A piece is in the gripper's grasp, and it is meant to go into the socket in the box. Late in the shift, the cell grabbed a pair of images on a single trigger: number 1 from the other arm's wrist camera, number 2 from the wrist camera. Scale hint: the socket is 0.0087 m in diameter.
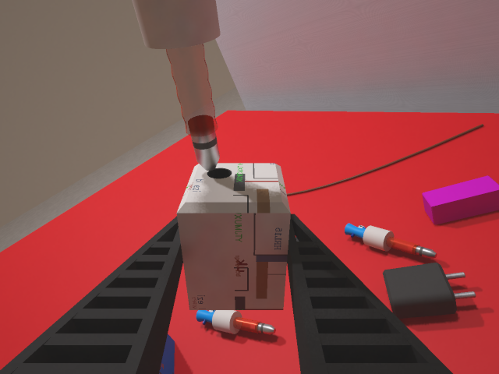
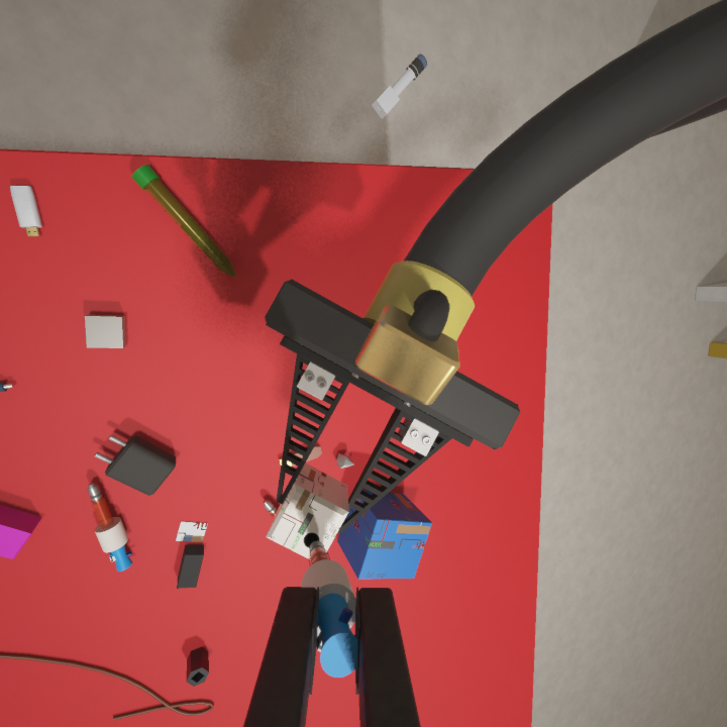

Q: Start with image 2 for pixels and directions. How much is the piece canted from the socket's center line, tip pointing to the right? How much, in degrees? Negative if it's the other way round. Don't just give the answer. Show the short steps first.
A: Tip at (316, 545)
50 mm back along its center line: (326, 590)
If it were straight, that would be at (306, 605)
The difference has a component of 16.9 px to the right
At about 2.31 px/mm, that's 16.9 / 2.31 = 7.3 mm
Its back end leans asin(7.3 / 50) = 8° that way, so its tip points to the left
=> -8

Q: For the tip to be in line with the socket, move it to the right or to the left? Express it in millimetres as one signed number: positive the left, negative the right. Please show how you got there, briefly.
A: Tip at (316, 545), socket at (311, 540)
Gap along the axis ≈ 2.1 mm
Pushed straight in, it lands at (316, 544)
Its miss has a component of 5.4 px to the right
Scale that way ≈ 1.76 px/mm
Offset = 5.4 / 1.76 = 3.1 mm
=> 3.1

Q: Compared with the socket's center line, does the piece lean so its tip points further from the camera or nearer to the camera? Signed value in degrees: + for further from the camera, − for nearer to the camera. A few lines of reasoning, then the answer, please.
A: Tip at (316, 545)
50 mm back along its center line: (326, 590)
If it were straight, that would be at (306, 605)
The difference has a component of 15.4 px nearer to the camera
At about 2.27 px/mm, that's 15.4 / 2.27 = 6.8 mm
Its back end leans asin(6.8 / 50) = 8° that way, so its tip points further from the camera
=> 8

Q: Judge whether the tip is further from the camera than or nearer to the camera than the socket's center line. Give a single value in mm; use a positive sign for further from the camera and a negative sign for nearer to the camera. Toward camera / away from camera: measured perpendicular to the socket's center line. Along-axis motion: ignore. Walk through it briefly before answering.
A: Image 2: tip at (316, 545), socket at (311, 540)
Image 1: tip at (210, 167), socket at (219, 173)
Let g be the gap along the axis, d the offset away from image 2's camera, and s the offset to the right in image 2
s ≈ 3.0 mm
In image 2 it looks 2.3 mm out along the axis: 0.46 g + 0.89 d - 0.01 s = 2.3
In image 1 it looks 2.3 mm out along the axis: 0.9 g + 0.42 d - 0.1 s = 2.3
Solving: g = 2.2 mm, d = 1.5 mm
=> 1.5
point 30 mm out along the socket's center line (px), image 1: (215, 89)
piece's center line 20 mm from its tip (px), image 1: (199, 117)
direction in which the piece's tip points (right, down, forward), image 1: [0.09, 0.78, 0.62]
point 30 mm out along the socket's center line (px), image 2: (305, 570)
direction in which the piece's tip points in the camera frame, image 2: [-0.21, 0.08, 0.97]
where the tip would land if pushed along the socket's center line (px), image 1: (210, 172)

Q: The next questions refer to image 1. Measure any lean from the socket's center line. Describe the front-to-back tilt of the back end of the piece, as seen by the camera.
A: Leaning toward the camera

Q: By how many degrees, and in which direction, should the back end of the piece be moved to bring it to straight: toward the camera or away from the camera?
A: 9°, away from the camera

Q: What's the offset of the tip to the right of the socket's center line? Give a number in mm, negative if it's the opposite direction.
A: -3.3
